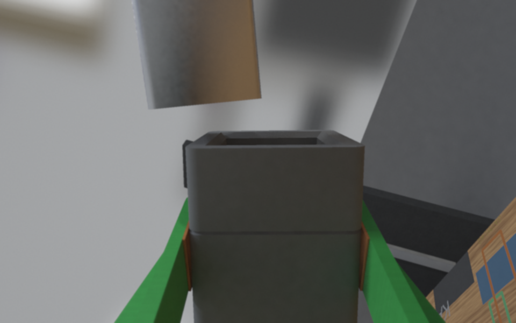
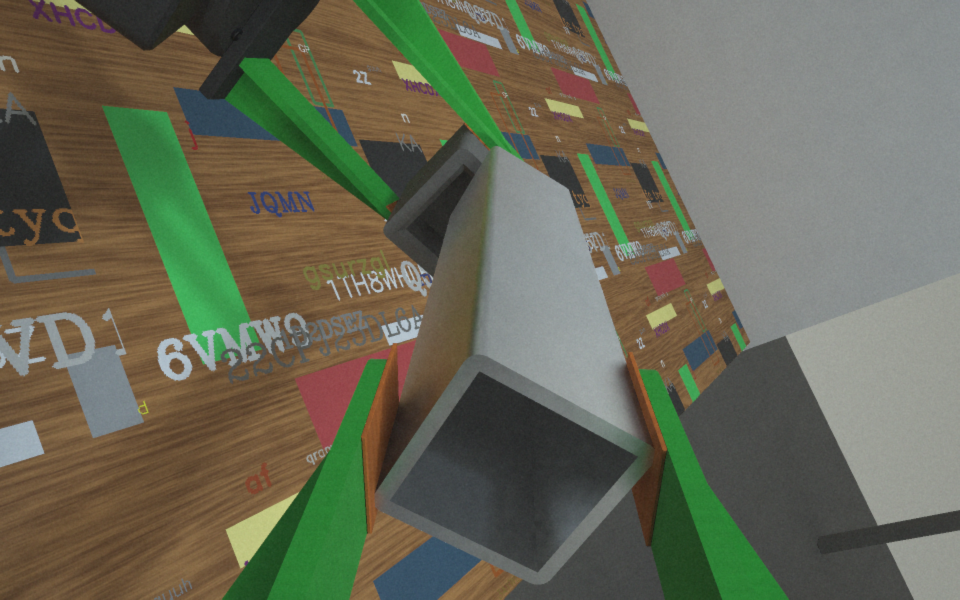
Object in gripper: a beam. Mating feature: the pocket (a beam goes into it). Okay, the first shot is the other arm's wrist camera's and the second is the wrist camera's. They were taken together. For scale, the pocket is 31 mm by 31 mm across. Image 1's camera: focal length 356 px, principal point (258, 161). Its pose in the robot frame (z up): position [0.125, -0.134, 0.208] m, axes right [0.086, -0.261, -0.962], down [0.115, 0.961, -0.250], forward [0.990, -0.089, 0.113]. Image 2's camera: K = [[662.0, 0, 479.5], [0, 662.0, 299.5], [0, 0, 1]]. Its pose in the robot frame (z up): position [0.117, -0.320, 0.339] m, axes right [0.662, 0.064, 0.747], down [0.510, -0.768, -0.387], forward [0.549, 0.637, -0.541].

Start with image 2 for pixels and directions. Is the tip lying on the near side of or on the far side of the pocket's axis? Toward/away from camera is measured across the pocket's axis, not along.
Near side

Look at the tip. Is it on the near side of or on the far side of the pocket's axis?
Near side

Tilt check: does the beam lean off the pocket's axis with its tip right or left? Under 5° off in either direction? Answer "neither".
neither

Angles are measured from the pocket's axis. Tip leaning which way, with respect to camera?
Away from the camera.

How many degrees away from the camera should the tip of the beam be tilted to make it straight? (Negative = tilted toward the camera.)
-5°

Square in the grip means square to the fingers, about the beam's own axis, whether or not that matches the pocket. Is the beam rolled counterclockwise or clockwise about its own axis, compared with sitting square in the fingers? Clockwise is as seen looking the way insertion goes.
Clockwise

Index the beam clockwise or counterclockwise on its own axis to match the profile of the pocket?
Clockwise

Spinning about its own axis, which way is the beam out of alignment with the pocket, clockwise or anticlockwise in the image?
It's out anticlockwise.

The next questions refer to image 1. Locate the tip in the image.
(203, 102)

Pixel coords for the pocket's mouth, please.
(272, 137)

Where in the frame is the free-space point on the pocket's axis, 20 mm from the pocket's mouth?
(272, 68)

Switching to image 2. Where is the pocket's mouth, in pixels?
(465, 231)

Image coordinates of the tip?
(509, 206)

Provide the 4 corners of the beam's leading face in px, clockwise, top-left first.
(493, 143), (572, 191), (523, 264), (447, 220)

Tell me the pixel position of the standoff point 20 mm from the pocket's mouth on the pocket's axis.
(460, 254)

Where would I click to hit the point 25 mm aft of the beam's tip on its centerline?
(509, 229)

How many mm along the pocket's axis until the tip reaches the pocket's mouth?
10 mm

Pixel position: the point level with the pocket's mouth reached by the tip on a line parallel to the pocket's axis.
(510, 195)

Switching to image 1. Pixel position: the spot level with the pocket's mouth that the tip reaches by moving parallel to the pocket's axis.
(204, 137)

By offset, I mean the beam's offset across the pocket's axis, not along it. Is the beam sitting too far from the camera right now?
Yes

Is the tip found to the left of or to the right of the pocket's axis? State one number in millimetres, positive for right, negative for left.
-20
